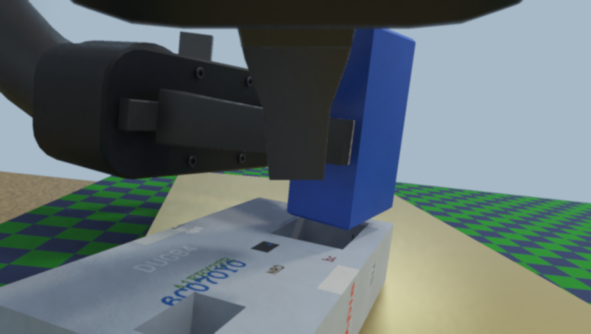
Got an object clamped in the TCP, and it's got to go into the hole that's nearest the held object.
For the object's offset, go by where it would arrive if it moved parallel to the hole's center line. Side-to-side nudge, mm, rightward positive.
-7.3 mm
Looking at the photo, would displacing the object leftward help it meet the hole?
Yes
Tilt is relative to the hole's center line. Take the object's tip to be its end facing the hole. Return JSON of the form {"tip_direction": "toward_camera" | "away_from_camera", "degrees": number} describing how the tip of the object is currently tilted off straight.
{"tip_direction": "away_from_camera", "degrees": 3}
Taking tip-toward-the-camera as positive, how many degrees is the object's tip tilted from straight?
-3 degrees
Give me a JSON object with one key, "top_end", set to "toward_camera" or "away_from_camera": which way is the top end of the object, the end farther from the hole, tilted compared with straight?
{"top_end": "toward_camera"}
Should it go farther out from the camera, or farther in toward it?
Farther in toward the camera, 3.9 mm.
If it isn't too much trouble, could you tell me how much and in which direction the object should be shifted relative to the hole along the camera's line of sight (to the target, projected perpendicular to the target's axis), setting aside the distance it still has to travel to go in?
3.9 mm toward the camera
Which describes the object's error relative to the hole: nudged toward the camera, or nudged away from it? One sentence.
It's nudged away from the camera.
